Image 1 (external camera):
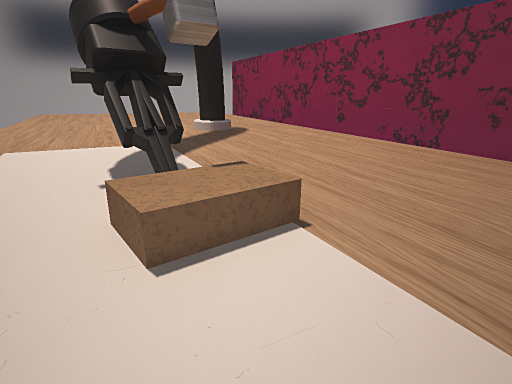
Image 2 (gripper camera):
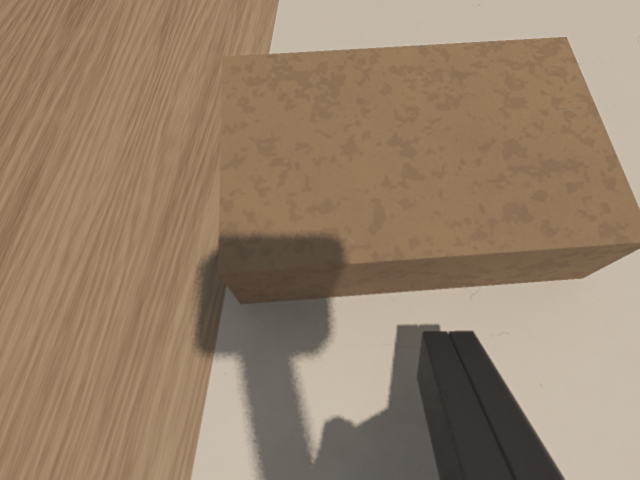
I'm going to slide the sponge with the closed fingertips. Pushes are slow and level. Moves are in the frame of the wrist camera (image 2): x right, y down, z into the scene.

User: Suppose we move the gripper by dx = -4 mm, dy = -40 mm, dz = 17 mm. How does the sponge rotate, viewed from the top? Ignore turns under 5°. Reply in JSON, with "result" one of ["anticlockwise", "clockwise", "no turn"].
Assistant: {"result": "no turn"}

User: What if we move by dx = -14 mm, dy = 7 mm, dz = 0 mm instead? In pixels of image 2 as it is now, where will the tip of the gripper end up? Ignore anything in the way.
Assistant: (387, 384)
